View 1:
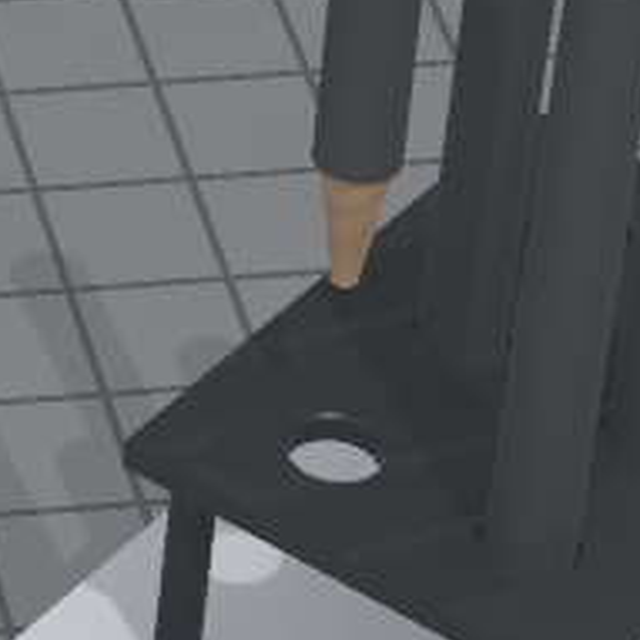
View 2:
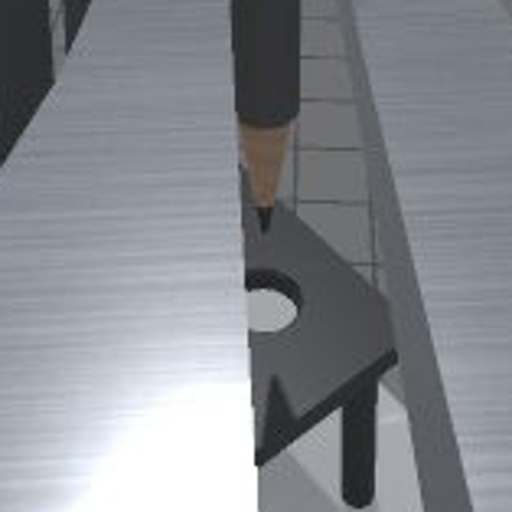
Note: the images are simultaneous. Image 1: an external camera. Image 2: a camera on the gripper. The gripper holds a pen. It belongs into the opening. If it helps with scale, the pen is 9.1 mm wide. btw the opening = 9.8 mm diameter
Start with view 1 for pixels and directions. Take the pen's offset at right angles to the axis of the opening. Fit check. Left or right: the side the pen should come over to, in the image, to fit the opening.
Right
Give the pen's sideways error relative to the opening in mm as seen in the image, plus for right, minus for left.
-1.3 mm
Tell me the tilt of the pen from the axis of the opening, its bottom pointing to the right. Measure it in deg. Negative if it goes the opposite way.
1
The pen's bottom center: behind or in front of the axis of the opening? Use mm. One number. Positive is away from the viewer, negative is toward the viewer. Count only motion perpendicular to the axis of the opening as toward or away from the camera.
2.5
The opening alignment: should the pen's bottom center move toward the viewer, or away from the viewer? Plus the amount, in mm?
toward, 2.5 mm
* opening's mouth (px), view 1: [336, 446]
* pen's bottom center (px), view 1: [339, 319]
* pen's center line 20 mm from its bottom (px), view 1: [357, 159]
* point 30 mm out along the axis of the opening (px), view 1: [365, 215]
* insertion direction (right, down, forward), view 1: [-0.01, 0.82, 0.58]
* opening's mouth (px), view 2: [263, 299]
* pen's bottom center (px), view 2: [265, 230]
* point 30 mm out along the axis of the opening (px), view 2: [262, 118]
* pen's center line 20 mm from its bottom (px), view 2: [264, 106]
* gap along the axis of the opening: 14.5 mm
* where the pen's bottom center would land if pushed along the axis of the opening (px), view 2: [265, 315]
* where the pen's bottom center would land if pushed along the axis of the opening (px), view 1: [325, 429]
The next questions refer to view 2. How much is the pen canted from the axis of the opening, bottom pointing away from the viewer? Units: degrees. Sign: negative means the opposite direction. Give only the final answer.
1
